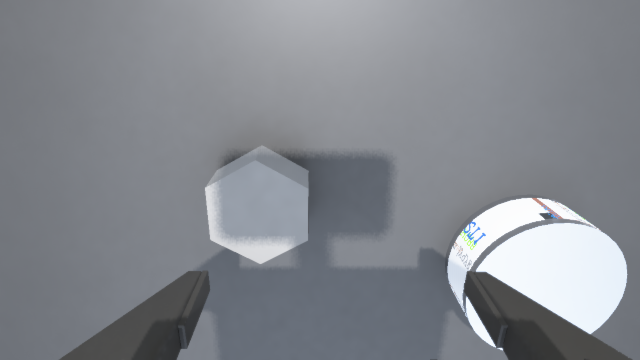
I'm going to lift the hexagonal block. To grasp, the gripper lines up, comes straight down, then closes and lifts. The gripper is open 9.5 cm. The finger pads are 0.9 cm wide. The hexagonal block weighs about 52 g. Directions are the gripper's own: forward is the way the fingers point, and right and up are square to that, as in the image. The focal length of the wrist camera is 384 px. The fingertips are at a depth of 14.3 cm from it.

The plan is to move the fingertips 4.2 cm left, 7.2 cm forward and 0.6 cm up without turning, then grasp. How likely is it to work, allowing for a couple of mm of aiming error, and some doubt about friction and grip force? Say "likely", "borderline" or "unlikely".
likely
